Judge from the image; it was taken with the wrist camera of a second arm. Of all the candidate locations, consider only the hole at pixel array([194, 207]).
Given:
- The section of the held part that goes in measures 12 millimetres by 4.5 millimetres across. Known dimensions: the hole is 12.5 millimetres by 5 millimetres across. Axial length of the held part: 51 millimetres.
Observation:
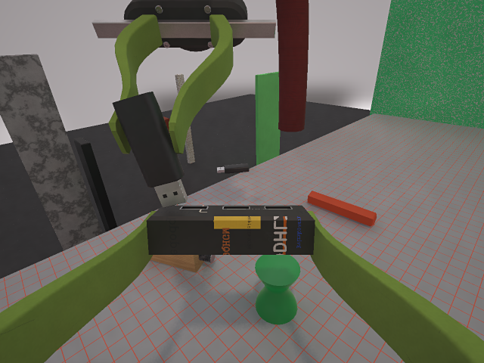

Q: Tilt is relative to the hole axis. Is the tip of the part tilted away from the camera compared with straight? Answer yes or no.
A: yes
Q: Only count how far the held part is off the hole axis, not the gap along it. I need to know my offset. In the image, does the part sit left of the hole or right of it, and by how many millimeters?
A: Left of it, 8.9 mm
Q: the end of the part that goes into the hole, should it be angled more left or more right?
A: left
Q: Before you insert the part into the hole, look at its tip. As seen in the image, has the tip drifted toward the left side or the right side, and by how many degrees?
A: The right side, 17 degrees
